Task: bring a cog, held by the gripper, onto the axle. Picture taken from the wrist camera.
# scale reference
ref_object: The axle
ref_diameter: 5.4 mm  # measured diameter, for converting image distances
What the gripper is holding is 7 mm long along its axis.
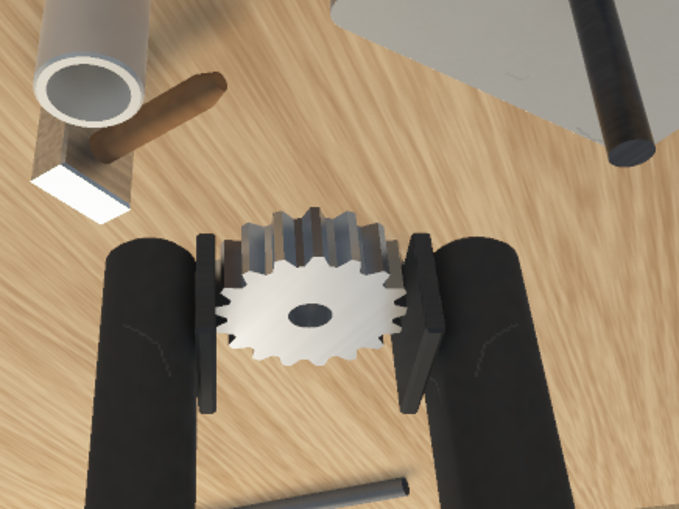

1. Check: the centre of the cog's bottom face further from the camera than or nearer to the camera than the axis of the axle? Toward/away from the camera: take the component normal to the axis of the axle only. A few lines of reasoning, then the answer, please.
Leading end at [307, 268], axle at [631, 153]
Gap along the axis ≈ 7.0 mm
Pushed straight on, it lands at [305, 223]
Its miss has a component of 18.7 px further from the camera
Scale that way ≈ 4.55 px/mm
Offset = 18.7 / 4.55 = 4.1 mm
Answer: further
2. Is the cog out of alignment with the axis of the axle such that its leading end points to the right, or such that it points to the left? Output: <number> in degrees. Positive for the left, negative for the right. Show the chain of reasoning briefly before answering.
Leading end at [307, 268]
10 mm back along its center line: [311, 333]
If it were straight, that would be at [310, 336]
The difference has a component of 2.7 px to the right
At about 7.98 px/mm, that's 2.7 / 7.98 = 0.3 mm
Its back end leans asin(0.3 / 10) = 2° that way, so its leading end points to the left
Answer: 2
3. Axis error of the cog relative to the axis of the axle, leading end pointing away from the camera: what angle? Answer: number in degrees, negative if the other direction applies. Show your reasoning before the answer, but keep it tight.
If it were straight, the cog would be seen about 58° from end-on
It's seen about 54° from end-on
Its back end leans 58 - 54 = 4° nearer to the camera, so its leading end points further from the camera
Answer: 4
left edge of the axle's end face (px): [607, 157]
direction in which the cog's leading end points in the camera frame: [0.01, -0.81, 0.59]
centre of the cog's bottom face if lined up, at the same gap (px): [644, 201]
